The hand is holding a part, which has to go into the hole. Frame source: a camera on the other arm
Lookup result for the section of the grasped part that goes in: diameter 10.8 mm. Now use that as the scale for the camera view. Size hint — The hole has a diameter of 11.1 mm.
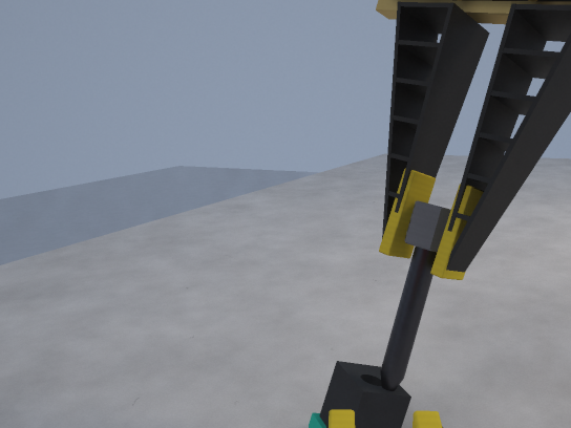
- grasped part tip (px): (388, 388)
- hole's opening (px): (372, 380)
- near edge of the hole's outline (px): (370, 384)
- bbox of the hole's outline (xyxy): [360, 374, 384, 386]
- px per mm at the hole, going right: 2.2
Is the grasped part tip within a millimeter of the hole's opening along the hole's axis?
yes
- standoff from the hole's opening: 0.3 mm
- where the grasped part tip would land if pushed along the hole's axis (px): (388, 388)
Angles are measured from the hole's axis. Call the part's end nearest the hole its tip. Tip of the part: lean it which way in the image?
Left
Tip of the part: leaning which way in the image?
Right
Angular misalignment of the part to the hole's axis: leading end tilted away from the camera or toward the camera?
toward
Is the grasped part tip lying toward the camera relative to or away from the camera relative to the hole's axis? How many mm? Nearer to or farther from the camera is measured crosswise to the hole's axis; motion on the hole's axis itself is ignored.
3.7 mm toward
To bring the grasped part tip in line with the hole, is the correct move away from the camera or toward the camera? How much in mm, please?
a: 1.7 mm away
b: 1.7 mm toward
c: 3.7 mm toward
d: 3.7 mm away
d
